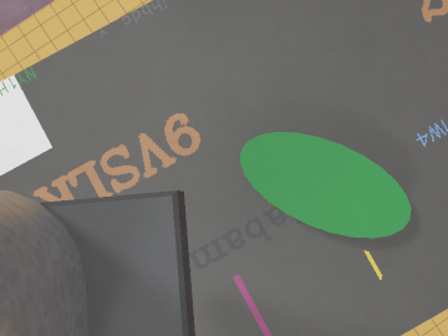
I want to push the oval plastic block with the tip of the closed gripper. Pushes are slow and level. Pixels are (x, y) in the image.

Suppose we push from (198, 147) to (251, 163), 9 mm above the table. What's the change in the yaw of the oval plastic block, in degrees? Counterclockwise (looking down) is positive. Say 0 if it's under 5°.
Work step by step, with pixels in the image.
In the image, it goes mostly right.
The center of mass is at (322, 185).
The push's line passes through the center of mass.
Pushing right, through the center of mass, slides it with almost no turn.
Answer: 0
